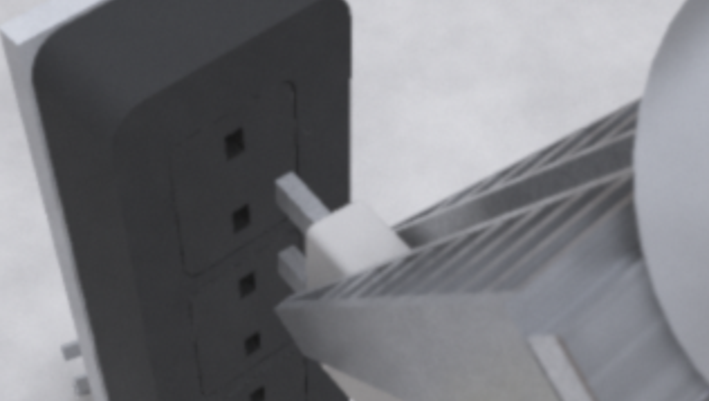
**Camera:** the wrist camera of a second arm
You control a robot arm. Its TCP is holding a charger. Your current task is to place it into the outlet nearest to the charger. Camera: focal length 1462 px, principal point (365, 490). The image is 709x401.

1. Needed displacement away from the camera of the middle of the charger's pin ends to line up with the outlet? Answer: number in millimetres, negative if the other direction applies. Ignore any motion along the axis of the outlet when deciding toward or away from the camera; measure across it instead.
0
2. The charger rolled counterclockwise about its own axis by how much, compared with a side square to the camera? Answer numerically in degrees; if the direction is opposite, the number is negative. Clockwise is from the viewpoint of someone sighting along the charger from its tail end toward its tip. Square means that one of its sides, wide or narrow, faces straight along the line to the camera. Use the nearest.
-25.5
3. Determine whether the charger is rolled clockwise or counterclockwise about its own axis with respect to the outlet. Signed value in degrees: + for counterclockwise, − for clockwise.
0.0
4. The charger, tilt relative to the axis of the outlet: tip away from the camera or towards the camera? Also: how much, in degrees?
Away, 0.8°
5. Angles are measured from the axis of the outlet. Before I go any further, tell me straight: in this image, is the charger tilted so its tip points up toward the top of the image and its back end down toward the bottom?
Yes
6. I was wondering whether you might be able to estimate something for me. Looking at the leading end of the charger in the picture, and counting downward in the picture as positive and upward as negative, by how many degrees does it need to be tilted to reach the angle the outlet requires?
+4.9°
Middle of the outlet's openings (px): (238, 182)
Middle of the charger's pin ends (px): (283, 223)
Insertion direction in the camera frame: [-0.66, -0.64, 0.39]
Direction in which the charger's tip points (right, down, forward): [-0.59, -0.70, 0.39]
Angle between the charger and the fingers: 49.9°
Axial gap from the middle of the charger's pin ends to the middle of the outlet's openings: 15 mm
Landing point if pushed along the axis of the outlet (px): (238, 181)
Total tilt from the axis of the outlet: 5.0°
